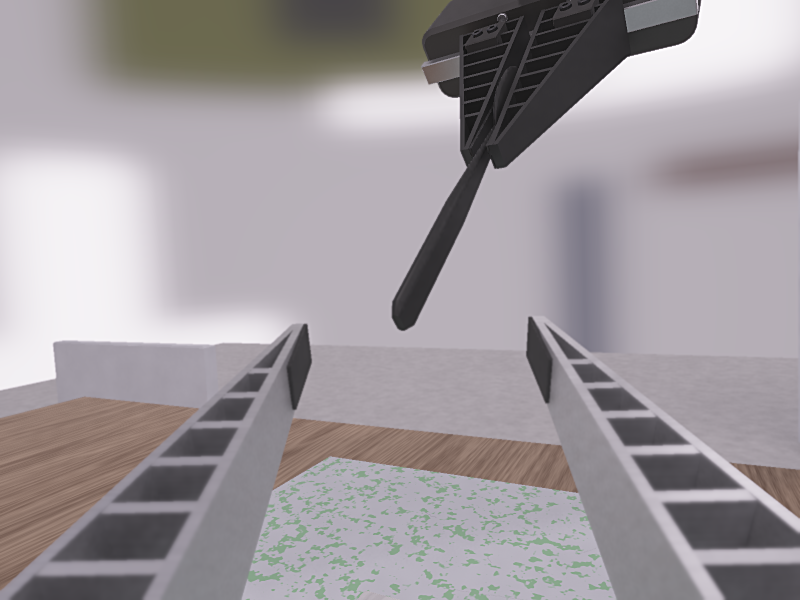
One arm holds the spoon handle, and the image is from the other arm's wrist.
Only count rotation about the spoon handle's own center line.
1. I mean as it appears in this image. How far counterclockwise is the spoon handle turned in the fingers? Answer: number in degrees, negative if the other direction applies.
-5.3
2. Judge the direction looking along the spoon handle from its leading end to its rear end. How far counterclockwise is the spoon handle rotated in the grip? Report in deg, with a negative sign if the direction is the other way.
-5.3
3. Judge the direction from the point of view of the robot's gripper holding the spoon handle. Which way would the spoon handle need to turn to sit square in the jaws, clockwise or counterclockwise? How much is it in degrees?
Clockwise, 5.3°
